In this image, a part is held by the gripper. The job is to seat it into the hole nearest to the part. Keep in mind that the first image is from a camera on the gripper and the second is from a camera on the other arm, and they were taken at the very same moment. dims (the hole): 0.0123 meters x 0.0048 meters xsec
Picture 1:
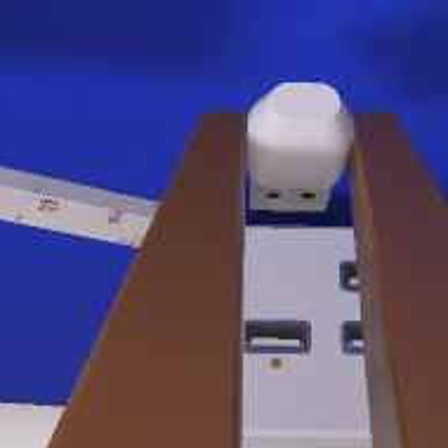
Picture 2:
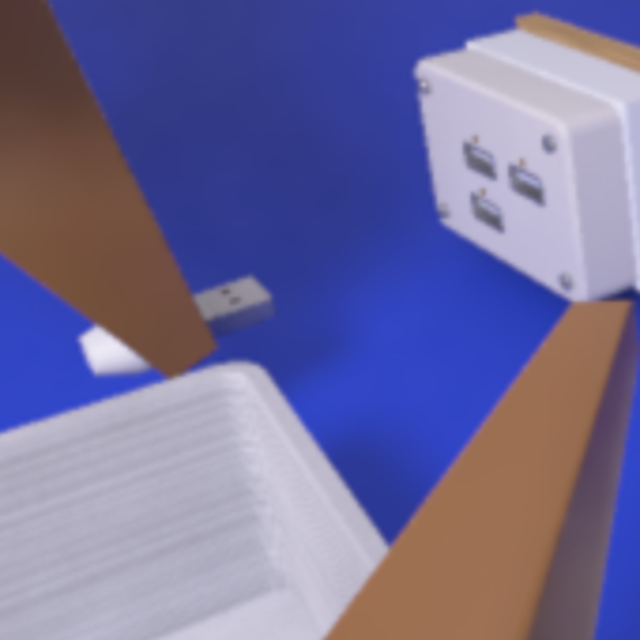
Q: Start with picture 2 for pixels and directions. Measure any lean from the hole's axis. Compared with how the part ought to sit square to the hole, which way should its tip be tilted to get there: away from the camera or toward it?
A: Away from the camera
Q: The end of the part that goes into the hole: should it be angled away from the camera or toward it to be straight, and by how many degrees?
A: Away from the camera, 4°
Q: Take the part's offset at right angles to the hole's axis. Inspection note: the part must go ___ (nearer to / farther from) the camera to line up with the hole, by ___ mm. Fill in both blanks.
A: Nearer to, 3 mm
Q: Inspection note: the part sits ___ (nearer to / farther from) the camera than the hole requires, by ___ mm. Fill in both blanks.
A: Farther from, 3 mm
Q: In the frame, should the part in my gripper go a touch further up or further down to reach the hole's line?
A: up
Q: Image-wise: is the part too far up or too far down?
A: Too far down
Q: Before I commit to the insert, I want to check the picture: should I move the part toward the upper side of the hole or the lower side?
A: Move it toward the upper side in the picture.
